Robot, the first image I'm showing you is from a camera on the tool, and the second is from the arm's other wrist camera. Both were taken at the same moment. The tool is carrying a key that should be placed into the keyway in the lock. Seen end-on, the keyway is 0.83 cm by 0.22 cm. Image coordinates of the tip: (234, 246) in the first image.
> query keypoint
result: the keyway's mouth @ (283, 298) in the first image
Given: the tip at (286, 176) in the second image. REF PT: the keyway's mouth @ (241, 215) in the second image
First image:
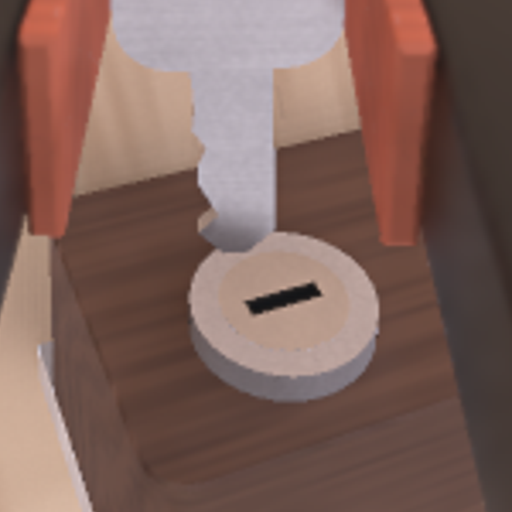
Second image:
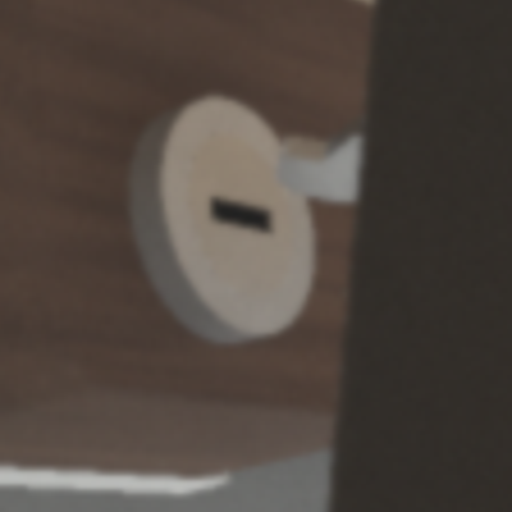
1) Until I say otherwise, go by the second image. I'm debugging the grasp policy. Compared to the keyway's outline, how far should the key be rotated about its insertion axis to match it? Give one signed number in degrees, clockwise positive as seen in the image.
-21°
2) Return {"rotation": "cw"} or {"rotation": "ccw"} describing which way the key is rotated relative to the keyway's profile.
{"rotation": "cw"}
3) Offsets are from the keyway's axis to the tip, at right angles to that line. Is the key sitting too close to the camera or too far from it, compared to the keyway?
Too close
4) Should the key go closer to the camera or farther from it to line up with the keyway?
Farther
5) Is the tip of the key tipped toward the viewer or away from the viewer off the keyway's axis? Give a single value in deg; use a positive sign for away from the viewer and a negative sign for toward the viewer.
+6
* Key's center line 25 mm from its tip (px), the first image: (229, 49)
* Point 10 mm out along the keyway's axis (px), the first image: (289, 224)
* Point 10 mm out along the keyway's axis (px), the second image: (340, 185)
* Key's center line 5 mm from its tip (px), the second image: (335, 162)
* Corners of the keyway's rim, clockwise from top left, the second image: (208, 195), (270, 209), (273, 234), (211, 221)
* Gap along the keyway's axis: 9.1 mm
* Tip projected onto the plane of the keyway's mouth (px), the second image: (195, 204)
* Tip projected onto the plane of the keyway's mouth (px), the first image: (231, 313)
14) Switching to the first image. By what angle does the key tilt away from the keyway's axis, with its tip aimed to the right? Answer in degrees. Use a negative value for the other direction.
+3
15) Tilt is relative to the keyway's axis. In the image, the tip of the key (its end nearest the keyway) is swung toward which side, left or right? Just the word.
right
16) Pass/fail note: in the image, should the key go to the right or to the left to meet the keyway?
To the right
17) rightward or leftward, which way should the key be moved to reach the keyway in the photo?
rightward
